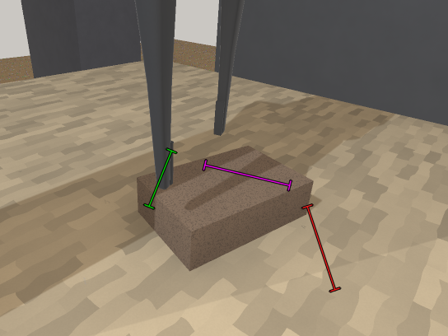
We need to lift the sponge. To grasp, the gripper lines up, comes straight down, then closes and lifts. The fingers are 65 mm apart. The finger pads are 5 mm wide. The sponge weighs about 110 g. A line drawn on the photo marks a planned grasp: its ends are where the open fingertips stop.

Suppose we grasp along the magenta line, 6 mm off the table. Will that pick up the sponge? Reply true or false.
false
